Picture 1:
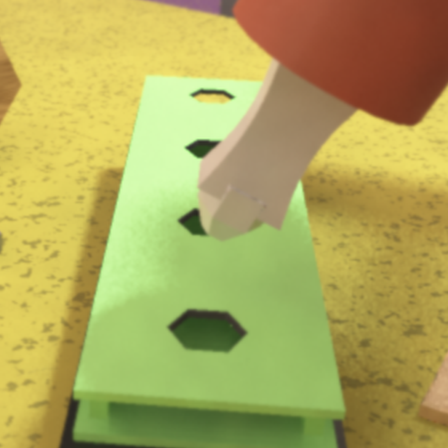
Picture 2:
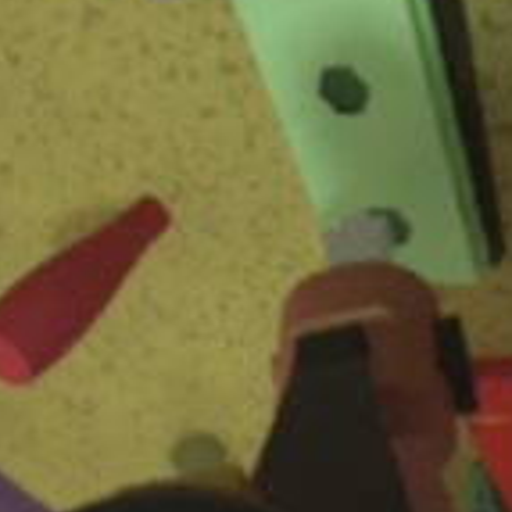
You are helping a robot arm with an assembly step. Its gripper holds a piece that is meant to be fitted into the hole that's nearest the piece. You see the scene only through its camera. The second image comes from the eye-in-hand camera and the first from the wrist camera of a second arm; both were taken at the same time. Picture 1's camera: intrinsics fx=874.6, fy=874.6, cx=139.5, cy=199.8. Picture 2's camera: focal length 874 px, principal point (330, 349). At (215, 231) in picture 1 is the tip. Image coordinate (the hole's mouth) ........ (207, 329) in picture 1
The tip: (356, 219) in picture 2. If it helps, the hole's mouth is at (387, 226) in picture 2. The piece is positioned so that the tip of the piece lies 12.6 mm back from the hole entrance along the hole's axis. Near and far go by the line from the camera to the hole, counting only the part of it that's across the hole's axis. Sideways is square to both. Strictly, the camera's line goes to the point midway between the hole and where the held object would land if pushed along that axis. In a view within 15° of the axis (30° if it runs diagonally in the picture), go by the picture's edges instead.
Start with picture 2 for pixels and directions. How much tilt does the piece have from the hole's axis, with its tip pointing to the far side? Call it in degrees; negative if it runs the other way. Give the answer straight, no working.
+16
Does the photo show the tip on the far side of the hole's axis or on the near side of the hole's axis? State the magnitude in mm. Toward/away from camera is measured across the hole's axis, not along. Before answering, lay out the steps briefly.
Picture 2: tip at (356, 219), hole at (387, 226)
Picture 1: tip at (215, 231), hole at (207, 329)
Let g be the gap along the axis, d the offset away from picture 2's camera, and s the offset to the right in picture 2
s ≈ -7.5 mm
In picture 2 it looks 2.5 mm out along the axis: 0.72 g + 0.69 d + 0.02 s = 2.5
In picture 1 it looks 17.2 mm out along the axis: 0.82 g - 0.45 d - 0.36 s = 17.2
Solving: g = 12.6 mm, d = -9.3 mm
=> near side, 9.3 mm
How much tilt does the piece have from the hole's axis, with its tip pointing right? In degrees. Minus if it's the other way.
-20
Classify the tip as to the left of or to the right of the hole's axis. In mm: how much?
left, 7.5 mm
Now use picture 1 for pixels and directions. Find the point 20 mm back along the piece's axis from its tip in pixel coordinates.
(274, 140)
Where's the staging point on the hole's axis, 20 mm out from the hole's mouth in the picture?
(215, 226)
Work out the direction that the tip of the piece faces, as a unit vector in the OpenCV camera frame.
[-0.45, 0.76, 0.46]
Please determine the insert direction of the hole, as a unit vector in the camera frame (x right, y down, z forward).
[-0.03, 0.89, 0.45]
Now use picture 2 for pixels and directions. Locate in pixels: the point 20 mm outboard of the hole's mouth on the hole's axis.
(356, 277)
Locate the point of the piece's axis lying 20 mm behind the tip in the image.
(358, 272)
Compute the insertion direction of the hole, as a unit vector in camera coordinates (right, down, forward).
[0.42, -0.71, 0.57]
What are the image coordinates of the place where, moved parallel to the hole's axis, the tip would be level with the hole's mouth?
(376, 187)
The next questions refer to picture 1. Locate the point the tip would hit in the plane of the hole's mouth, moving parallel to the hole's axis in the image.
(210, 291)
